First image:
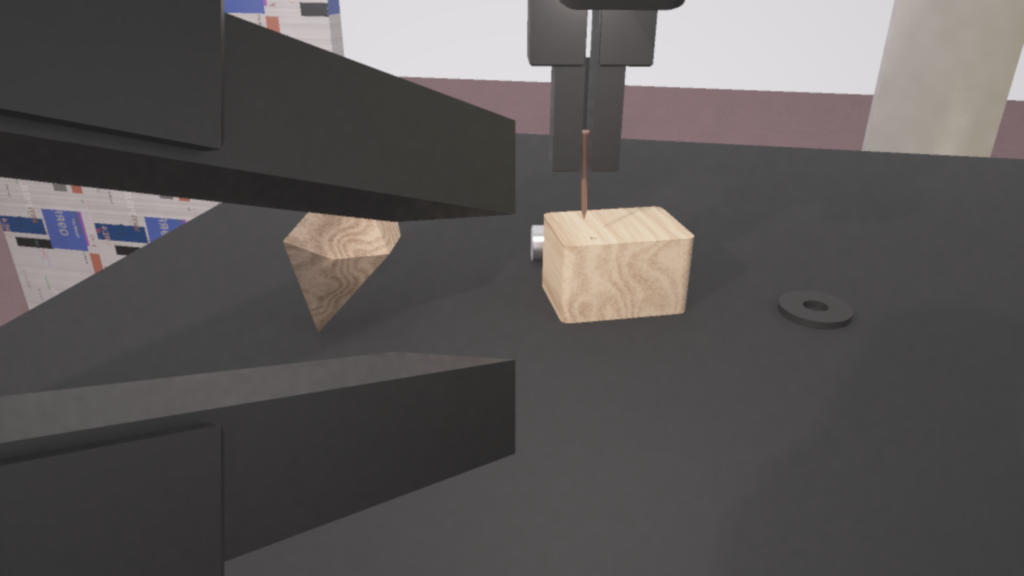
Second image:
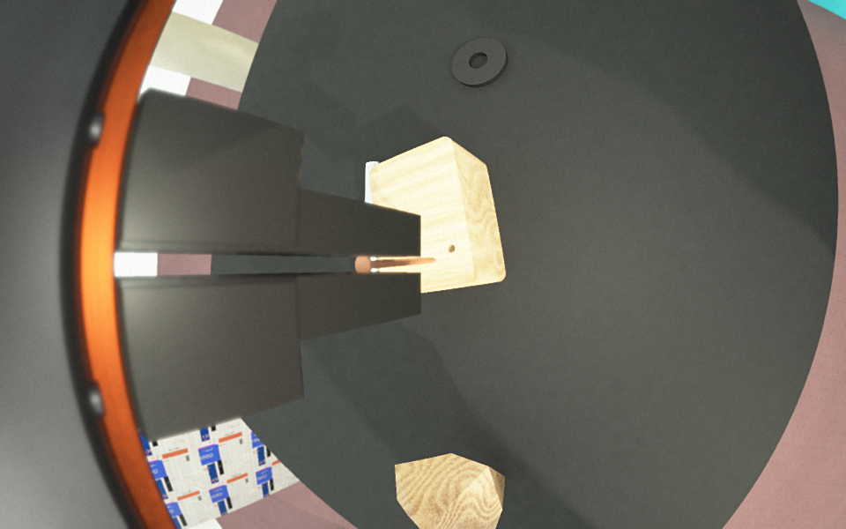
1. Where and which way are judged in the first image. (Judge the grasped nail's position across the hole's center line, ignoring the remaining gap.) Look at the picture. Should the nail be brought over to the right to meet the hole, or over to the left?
right
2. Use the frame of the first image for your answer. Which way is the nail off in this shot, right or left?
It's off to the left.
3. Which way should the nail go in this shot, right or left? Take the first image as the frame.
It should go right.
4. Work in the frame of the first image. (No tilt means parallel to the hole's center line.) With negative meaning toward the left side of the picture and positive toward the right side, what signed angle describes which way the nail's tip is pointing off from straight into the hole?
+3°
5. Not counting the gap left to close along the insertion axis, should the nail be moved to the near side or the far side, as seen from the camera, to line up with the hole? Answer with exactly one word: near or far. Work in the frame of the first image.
near
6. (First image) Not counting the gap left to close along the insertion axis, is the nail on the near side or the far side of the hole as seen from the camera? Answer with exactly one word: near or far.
far
